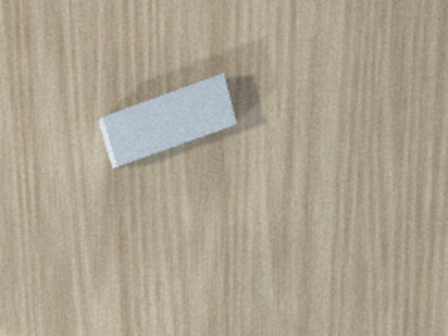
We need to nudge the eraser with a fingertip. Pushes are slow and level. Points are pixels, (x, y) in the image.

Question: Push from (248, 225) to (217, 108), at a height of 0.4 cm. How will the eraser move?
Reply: It slides, and turns counterclockwise by about 25° (seen from above).
